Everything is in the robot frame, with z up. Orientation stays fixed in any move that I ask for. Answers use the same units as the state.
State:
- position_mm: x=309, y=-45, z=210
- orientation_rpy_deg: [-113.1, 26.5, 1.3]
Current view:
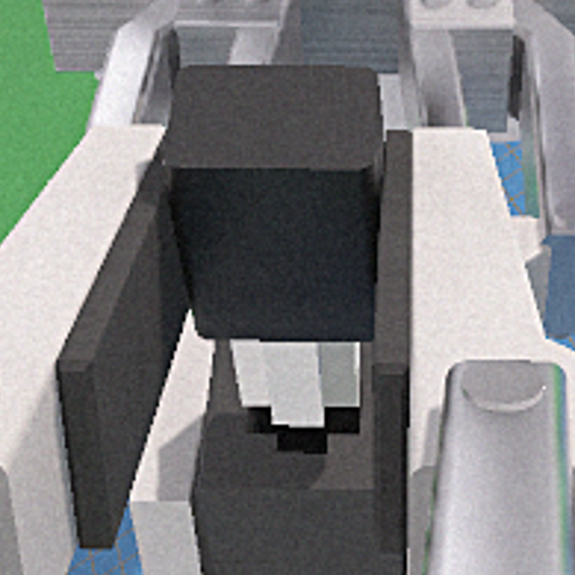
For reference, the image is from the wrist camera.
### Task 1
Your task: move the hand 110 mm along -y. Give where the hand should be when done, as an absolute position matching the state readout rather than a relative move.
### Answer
x=309, y=-155, z=210
